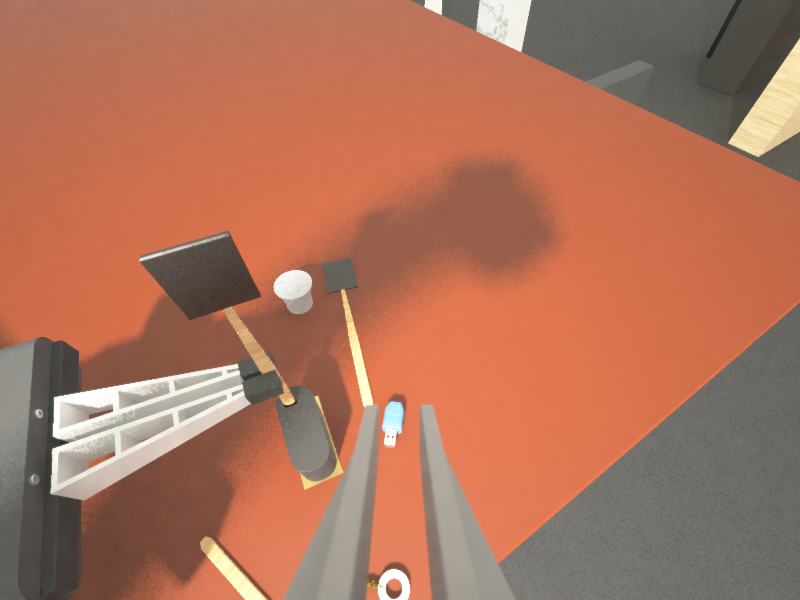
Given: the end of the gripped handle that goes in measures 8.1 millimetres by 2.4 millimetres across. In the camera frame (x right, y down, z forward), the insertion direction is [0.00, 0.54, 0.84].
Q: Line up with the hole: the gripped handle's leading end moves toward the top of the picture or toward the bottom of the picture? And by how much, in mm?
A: 0.0 mm
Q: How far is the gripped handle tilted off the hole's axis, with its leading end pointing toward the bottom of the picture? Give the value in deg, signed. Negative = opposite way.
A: 0.0
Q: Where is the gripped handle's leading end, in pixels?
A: [290, 403]
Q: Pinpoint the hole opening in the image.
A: [290, 403]
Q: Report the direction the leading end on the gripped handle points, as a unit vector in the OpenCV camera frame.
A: [0.00, 0.54, 0.84]
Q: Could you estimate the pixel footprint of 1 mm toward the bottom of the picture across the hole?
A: 1.4
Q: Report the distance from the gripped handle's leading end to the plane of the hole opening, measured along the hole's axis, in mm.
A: 0.1
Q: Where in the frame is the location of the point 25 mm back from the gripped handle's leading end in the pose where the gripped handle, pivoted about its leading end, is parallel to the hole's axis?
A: [282, 390]
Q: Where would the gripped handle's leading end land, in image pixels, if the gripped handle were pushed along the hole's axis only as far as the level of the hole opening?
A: [290, 403]
